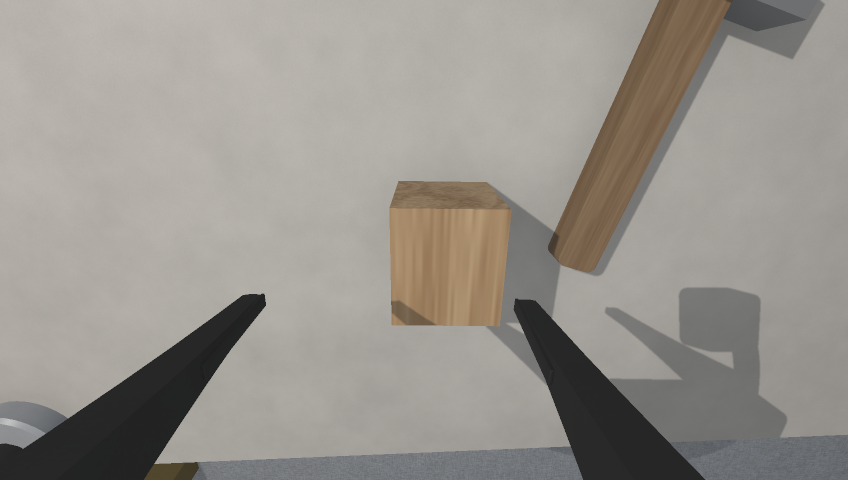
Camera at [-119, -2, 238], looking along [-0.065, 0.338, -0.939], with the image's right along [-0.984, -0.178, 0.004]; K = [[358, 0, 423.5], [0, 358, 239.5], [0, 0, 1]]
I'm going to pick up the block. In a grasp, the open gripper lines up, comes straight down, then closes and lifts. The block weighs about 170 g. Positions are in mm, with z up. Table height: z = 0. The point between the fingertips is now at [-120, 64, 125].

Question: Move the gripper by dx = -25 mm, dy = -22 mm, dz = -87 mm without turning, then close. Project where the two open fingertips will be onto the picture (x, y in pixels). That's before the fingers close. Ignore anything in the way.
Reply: [373, 195] and [529, 199]

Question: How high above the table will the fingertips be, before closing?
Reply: 39 mm

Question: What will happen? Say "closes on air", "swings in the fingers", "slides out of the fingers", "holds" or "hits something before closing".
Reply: holds

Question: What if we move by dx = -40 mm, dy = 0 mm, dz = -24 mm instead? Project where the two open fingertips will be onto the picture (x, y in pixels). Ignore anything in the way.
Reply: [382, 286] and [590, 290]

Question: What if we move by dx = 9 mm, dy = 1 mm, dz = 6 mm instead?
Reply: [231, 307] and [492, 312]

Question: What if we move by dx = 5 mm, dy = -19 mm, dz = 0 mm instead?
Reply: [250, 246] and [513, 252]

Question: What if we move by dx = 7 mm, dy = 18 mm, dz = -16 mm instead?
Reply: [262, 315] and [477, 319]

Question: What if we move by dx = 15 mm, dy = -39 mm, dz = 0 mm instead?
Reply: [220, 186] and [499, 192]

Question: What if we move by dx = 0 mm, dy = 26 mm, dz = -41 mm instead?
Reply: [298, 303] and [480, 307]

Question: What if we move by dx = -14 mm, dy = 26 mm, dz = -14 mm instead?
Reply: [310, 341] and [521, 345]

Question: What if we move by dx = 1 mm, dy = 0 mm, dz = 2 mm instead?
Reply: [262, 301] and [513, 305]
